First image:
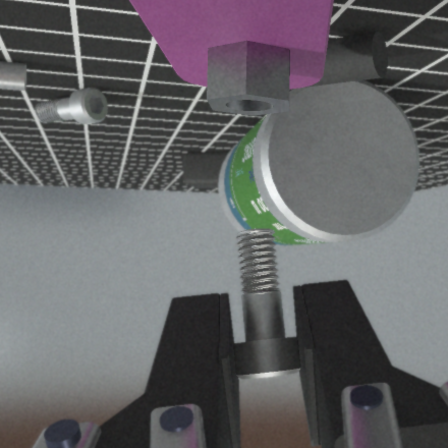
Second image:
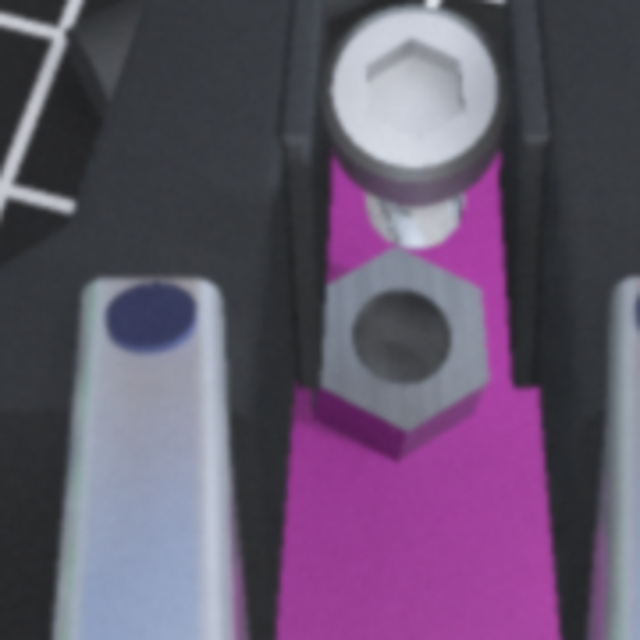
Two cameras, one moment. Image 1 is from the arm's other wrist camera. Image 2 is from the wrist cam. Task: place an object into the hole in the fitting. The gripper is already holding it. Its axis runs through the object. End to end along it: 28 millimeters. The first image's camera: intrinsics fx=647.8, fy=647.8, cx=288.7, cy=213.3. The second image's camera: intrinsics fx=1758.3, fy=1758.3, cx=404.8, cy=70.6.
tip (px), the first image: [255, 232]
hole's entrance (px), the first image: [249, 105]
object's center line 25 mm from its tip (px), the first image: [267, 361]
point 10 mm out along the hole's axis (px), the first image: [248, 156]
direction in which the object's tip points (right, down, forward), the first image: [-0.11, -0.97, 0.20]
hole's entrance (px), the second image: [401, 336]
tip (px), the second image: [415, 202]
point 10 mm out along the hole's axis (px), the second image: [414, 297]
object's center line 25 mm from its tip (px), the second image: [415, 101]
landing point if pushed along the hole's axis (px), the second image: [385, 309]
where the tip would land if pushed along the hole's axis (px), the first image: [257, 108]

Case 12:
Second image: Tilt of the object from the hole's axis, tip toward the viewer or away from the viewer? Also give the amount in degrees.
away, 9.6 degrees

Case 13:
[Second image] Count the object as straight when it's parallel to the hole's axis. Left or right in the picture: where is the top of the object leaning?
Left

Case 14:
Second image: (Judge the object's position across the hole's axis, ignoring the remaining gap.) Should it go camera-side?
Yes.

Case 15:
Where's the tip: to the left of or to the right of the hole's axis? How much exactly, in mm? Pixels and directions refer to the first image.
right, 1.6 mm

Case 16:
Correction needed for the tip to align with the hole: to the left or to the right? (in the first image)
left

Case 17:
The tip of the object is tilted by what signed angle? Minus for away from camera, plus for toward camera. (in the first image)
-8.2°
